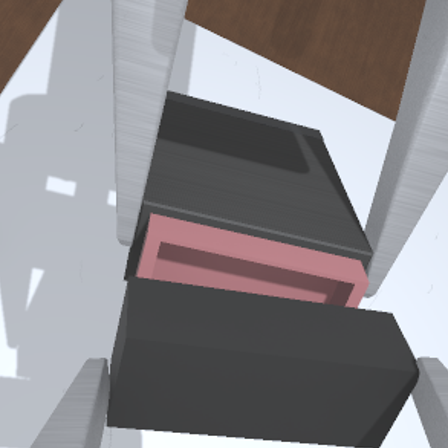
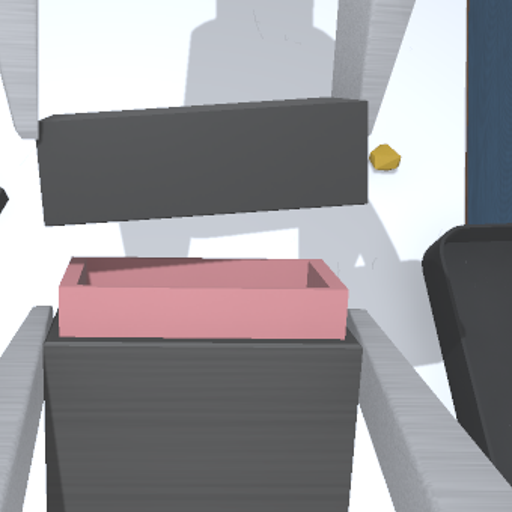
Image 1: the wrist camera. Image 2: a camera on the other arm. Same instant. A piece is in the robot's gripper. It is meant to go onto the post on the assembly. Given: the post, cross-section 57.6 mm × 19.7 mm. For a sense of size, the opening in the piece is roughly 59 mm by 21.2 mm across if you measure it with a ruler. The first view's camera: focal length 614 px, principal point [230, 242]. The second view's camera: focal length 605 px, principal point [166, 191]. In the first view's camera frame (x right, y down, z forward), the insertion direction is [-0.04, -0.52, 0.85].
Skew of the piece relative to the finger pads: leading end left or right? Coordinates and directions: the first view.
Left

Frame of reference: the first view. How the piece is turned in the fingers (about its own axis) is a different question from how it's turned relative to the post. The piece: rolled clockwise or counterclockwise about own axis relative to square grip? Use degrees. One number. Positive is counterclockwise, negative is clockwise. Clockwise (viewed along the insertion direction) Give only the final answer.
-14

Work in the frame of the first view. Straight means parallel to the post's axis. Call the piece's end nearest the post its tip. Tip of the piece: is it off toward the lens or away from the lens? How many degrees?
Toward the lens, 3°

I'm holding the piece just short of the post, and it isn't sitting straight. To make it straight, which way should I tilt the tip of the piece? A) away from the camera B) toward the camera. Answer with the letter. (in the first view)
A

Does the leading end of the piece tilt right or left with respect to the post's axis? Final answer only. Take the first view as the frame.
Left

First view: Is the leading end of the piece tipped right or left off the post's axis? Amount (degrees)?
Left, 4°

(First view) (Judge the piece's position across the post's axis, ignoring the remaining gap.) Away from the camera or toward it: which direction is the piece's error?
Away from the camera.

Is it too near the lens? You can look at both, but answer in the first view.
No
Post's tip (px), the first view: [250, 291]
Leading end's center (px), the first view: [252, 335]
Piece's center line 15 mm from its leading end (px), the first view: [261, 382]
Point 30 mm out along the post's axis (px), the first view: [260, 373]
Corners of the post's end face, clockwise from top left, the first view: [147, 234], [369, 283], [341, 341], [131, 298]
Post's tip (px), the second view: [200, 271]
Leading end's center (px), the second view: [201, 202]
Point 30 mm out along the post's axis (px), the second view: [205, 131]
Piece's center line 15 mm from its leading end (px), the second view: [197, 132]
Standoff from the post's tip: 14.6 mm
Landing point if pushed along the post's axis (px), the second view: [199, 268]
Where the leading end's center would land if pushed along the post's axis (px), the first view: [248, 298]

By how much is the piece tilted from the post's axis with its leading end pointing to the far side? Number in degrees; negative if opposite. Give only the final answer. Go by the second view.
0
